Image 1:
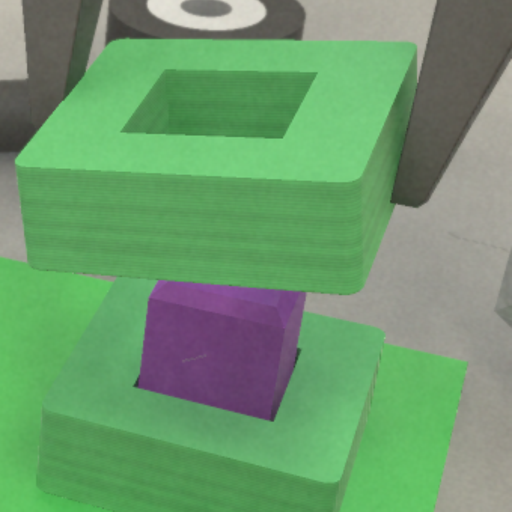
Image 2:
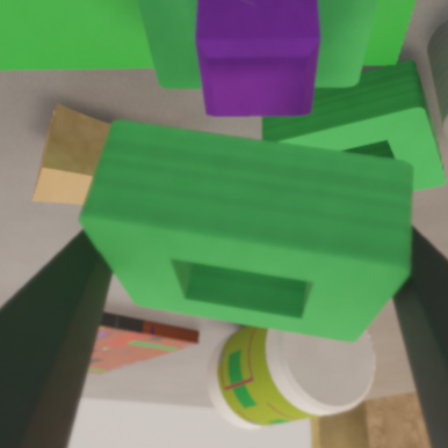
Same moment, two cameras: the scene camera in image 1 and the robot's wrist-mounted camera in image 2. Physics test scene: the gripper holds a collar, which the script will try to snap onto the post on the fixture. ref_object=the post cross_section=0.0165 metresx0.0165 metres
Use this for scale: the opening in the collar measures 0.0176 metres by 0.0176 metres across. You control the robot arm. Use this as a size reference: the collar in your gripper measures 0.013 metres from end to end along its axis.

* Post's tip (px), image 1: (233, 268)
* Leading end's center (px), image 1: (226, 205)
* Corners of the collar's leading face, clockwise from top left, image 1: (121, 132), (419, 144), (360, 298), (23, 270)
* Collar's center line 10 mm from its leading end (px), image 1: (221, 126)
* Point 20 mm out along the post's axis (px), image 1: (254, 123)
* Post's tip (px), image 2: (258, 88)
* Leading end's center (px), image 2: (257, 205)
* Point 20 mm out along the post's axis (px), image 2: (259, 215)
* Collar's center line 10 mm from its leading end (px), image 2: (245, 270)
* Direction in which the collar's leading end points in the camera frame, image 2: [0.17, -0.87, 0.46]
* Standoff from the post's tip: 13.8 mm
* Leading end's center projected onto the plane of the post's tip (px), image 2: (257, 127)
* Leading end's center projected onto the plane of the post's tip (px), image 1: (212, 306)
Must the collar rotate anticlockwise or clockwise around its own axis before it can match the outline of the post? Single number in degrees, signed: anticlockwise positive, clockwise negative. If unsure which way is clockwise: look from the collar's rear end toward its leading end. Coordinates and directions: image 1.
1
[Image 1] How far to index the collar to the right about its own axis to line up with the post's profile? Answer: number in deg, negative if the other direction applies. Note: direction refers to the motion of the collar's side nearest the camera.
1
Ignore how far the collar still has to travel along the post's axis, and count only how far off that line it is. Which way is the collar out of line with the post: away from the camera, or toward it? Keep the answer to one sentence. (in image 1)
It is out of line toward the camera.
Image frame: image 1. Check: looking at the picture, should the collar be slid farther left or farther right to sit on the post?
Farther right
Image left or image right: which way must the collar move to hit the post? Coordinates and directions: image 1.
Image right
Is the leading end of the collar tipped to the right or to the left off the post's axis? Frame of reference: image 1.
Right
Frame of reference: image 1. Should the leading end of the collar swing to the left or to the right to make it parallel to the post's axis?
Left
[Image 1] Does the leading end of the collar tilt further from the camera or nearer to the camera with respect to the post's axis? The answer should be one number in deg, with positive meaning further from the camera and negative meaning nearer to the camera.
0
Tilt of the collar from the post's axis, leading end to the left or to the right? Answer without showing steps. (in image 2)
Right
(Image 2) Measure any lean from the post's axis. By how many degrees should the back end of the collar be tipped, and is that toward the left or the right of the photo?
10°, toward the right.
